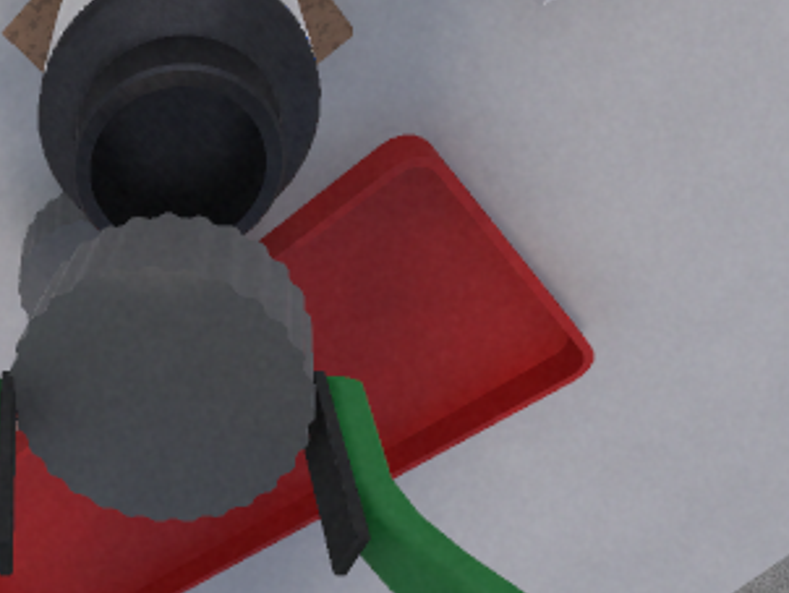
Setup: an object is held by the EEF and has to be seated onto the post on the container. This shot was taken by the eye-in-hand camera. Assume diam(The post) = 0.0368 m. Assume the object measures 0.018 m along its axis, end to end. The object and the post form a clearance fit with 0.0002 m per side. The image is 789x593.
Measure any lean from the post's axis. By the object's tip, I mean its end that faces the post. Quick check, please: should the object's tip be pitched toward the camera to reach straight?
Yes
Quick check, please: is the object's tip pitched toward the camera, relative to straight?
No
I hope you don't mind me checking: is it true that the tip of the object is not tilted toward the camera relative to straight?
Yes
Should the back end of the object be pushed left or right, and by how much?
Right, 6.8°
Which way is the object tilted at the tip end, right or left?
Right
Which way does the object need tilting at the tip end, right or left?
Left
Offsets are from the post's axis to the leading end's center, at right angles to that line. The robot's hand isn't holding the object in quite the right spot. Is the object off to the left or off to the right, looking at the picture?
It's off to the left.
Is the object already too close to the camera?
No
